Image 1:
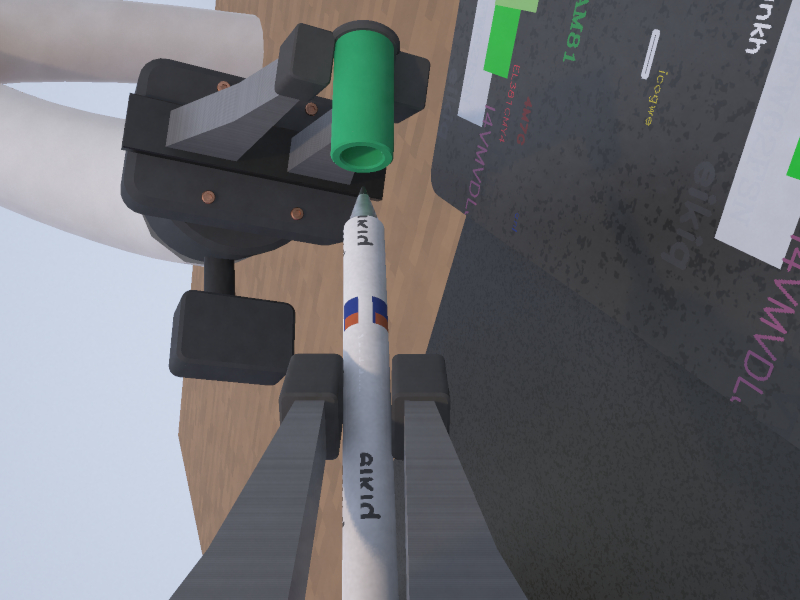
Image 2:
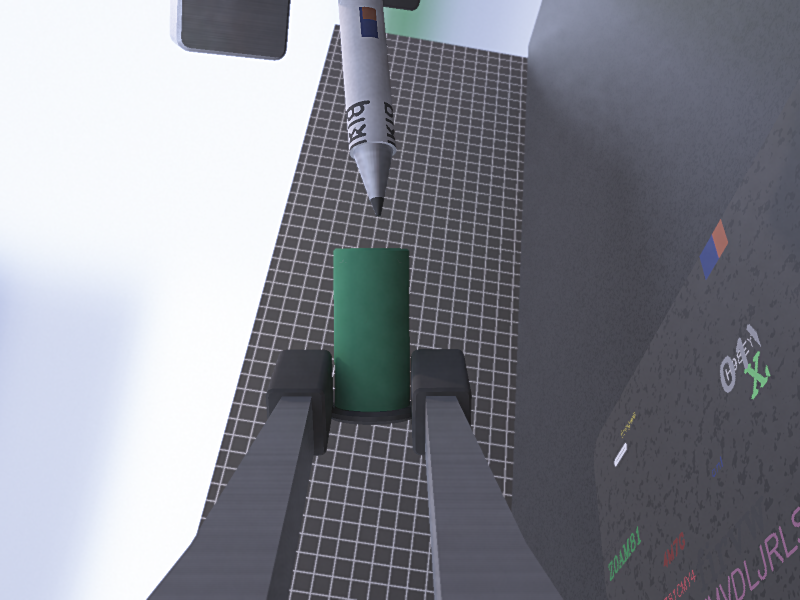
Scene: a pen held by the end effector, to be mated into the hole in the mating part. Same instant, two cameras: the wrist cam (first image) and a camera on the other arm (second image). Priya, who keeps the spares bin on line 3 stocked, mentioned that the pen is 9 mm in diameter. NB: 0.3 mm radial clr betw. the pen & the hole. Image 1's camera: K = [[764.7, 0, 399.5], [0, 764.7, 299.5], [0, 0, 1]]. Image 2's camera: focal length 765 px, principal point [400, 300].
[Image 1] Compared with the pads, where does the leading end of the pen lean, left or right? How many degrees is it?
Left, 2°
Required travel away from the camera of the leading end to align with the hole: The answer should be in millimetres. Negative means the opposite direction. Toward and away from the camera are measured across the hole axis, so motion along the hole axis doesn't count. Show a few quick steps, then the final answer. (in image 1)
Image 1: leading end at [363, 187], hole at [362, 157]
Image 2: leading end at [378, 215], hole at [371, 248]
Let g be the gap along the axis, d the offset away from image 1's camera, and s the offset to the right in image 1
s ≈ 0.4 mm
In image 1 it looks 6.8 mm out along the axis: 0.86 g + 0.51 d = 6.8
In image 2 it looks 6.1 mm out along the axis: 1.0 g + 0.02 d - 0.01 s = 6.1
Solving: g = 6.0 mm, d = 3.1 mm
=> -3.1
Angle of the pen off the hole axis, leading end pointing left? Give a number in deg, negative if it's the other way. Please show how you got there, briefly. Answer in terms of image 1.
Leading end at [363, 187]
50 mm back along its center line: [366, 372]
If it were straight, that would be at [359, 400]
The difference has a component of 6.3 px right
At about 4.99 px/mm, that's 6.3 / 4.99 = 1.3 mm
Its back end leans asin(1.3 / 50) = 1° that way, so its leading end points left
=> 1
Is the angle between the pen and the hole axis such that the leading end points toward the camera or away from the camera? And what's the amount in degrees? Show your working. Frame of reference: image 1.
If it were straight, the pen would be seen about 62° from end-on
It's seen about 44° from end-on
Its back end leans 62 - 44 = 18° toward the camera, so its leading end points away from the camera
=> Away, 18°
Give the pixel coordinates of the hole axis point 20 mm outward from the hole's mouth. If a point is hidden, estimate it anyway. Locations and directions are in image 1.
[360, 237]
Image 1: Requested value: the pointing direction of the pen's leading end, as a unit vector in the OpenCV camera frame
[-0.04, -0.80, 0.60]
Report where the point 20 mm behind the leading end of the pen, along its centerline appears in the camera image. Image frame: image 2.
[370, 118]
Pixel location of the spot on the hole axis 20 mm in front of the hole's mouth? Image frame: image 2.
[370, 142]
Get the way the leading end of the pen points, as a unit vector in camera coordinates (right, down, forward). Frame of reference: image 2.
[0.09, 0.97, -0.24]
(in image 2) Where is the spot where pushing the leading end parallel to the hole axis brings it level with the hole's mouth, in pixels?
[378, 248]
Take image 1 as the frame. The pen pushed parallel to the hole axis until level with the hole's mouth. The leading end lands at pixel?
[363, 164]
